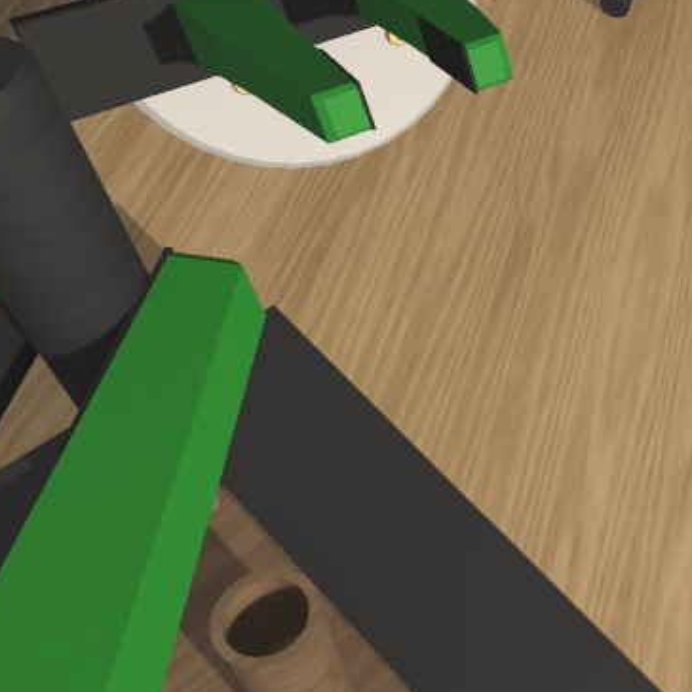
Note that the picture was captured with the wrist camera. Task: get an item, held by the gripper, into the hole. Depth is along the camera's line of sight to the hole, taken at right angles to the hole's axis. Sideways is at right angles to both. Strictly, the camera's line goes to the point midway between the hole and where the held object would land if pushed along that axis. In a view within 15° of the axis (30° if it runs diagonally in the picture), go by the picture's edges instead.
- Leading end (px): (211, 506)
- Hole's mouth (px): (265, 616)
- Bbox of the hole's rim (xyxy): [221, 578, 309, 657]
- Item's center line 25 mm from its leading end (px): (144, 395)
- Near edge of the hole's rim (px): (283, 649)
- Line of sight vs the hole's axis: 24°
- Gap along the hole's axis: 26 mm
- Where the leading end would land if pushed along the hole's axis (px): (253, 585)
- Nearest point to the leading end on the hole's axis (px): (225, 541)

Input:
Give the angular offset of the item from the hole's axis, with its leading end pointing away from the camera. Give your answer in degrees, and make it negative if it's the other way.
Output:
-3

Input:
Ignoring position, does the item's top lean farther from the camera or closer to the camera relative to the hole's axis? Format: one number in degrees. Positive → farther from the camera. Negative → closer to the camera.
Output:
3

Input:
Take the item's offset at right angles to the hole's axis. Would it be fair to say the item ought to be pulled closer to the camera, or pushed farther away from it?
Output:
pulled

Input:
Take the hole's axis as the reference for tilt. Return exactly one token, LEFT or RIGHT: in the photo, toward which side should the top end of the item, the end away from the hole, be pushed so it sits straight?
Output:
RIGHT
